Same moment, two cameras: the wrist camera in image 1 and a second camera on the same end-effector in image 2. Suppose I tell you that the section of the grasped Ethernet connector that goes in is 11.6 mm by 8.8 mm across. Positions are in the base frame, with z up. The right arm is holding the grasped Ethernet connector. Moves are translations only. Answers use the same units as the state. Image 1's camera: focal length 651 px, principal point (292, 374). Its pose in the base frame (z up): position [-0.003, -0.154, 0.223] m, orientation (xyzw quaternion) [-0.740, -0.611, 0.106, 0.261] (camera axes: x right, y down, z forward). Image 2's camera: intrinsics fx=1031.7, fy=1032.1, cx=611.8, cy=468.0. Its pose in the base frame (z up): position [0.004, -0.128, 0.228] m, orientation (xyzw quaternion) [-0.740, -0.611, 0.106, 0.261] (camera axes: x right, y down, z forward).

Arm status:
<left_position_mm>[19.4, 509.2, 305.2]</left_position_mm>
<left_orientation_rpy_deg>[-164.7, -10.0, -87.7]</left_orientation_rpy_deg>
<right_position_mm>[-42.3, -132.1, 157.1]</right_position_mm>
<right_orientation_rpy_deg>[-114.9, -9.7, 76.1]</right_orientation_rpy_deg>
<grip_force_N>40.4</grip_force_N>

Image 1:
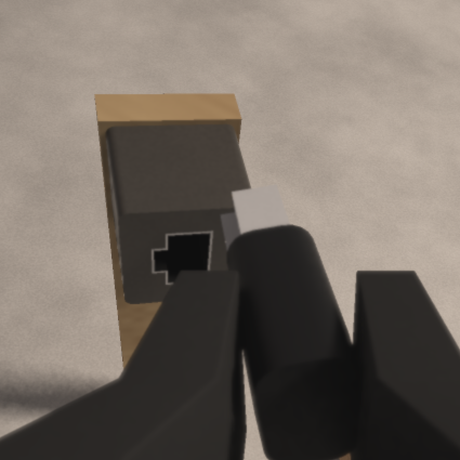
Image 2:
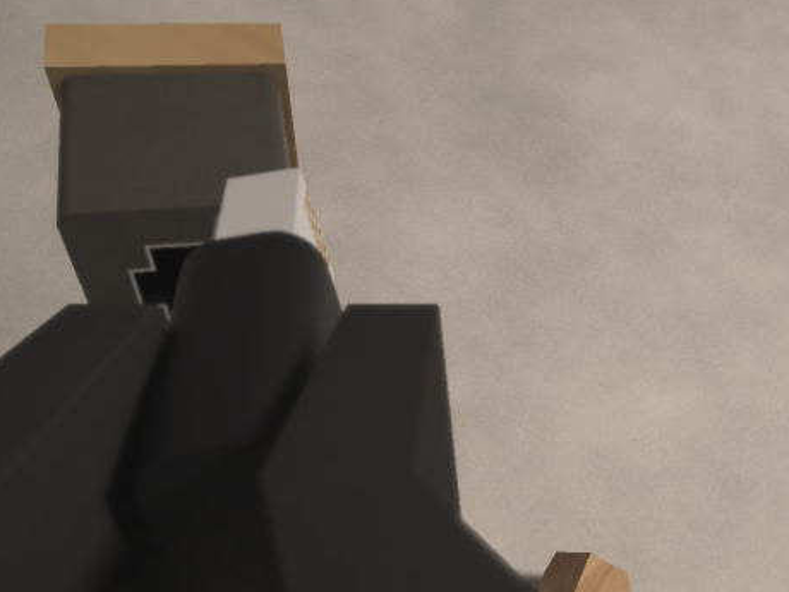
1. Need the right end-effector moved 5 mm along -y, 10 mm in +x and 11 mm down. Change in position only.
[10.0, -5.0, -11.0]

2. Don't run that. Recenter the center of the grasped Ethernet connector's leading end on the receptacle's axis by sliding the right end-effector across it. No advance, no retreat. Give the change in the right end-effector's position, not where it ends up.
[0.0, -9.7, -12.0]
